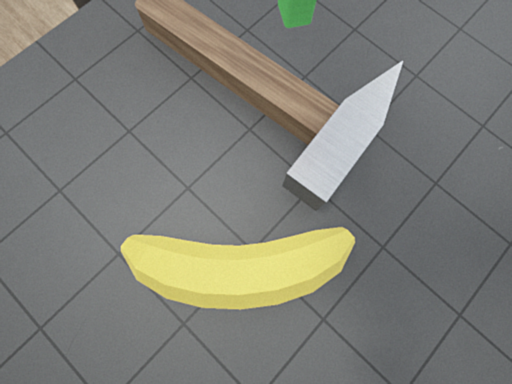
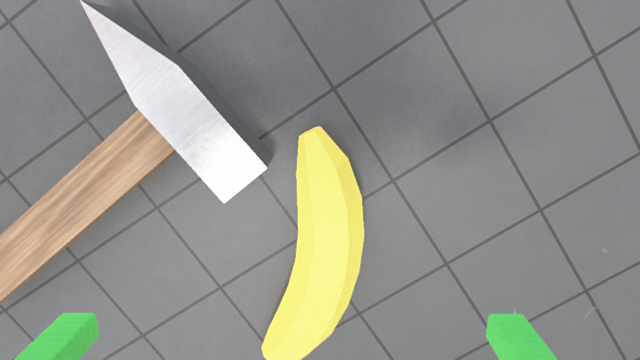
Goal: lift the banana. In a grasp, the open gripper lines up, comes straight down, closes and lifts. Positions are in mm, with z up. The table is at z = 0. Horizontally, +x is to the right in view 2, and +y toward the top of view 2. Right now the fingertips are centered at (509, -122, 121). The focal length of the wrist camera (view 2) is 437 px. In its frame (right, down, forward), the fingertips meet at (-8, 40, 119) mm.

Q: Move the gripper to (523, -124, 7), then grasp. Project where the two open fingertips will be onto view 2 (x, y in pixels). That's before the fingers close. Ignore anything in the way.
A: (234, 203) and (436, 203)

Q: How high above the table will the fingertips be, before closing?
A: 7 mm

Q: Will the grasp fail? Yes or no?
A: No
